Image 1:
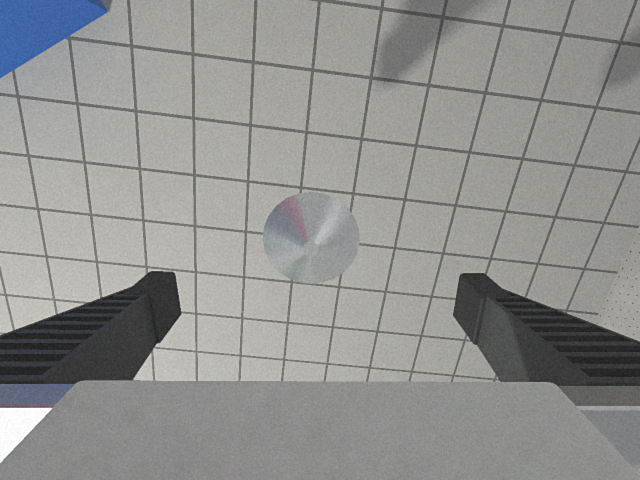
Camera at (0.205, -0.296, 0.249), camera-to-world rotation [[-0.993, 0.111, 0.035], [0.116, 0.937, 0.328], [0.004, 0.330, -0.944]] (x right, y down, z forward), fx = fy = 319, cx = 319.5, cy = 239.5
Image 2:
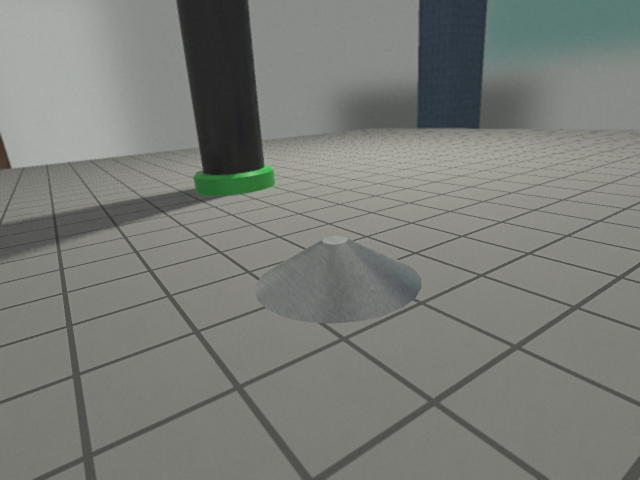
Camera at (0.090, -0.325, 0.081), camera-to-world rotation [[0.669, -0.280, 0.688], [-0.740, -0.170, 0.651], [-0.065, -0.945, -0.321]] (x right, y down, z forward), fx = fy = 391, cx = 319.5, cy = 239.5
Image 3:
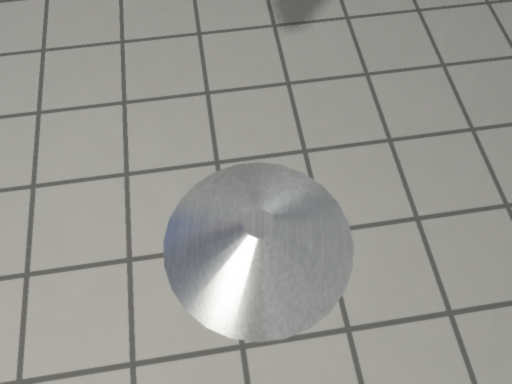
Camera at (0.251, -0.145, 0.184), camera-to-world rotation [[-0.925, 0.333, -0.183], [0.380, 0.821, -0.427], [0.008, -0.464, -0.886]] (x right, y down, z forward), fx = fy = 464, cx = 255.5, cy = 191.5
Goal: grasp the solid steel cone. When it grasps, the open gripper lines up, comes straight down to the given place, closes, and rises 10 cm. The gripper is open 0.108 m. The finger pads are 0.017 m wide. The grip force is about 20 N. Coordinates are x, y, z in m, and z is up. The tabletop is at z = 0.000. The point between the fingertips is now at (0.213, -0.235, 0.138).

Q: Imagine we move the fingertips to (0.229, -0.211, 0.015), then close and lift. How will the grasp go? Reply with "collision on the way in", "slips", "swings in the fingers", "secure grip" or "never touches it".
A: slips

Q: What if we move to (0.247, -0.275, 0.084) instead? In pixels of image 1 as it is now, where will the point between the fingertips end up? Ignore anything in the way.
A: (242, 180)

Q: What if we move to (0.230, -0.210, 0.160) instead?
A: (278, 391)
